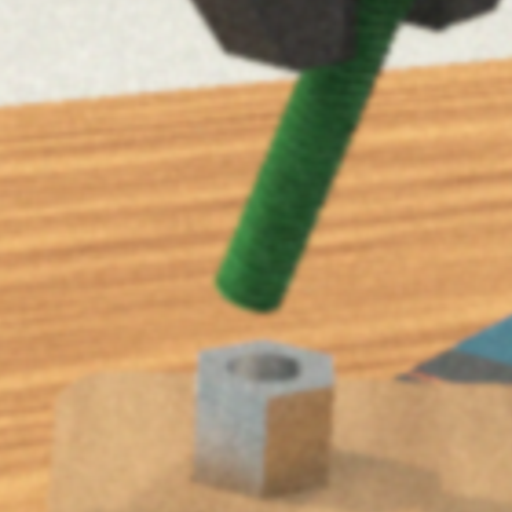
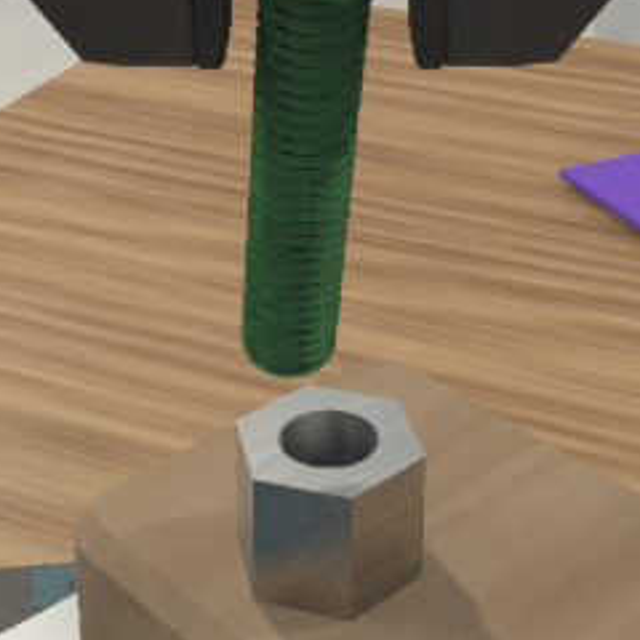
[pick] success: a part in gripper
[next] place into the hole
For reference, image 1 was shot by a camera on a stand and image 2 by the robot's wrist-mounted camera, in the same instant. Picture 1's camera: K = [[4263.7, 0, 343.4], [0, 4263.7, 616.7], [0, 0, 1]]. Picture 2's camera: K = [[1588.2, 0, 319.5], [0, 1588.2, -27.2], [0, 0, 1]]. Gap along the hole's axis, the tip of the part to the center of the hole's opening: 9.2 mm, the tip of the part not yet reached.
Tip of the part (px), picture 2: (288, 341)
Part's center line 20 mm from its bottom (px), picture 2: (301, 169)
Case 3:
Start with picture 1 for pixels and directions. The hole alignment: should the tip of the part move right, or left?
Right
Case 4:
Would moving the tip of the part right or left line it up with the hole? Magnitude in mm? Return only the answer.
2.2 mm right
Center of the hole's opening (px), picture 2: (328, 438)
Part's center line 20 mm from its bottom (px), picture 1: (313, 136)
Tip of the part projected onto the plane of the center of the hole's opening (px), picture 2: (288, 438)
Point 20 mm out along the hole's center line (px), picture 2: (329, 223)
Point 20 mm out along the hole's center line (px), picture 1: (273, 188)
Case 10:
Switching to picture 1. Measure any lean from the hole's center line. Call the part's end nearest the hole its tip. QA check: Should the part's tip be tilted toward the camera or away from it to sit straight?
The tip should be tilted 11° toward the camera.
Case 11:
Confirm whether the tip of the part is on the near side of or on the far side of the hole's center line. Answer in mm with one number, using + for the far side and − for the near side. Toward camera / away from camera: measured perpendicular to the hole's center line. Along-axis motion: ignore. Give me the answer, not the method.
-2.5
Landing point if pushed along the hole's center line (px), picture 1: (244, 375)
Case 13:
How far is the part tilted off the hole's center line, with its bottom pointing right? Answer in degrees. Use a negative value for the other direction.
-17
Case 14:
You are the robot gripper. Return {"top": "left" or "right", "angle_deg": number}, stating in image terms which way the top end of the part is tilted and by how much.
{"top": "right", "angle_deg": 17}
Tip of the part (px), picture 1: (247, 293)
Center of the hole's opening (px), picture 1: (265, 367)
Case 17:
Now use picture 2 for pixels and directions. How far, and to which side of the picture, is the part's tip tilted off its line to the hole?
3° to the left
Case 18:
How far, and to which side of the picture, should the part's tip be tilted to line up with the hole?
3° to the right
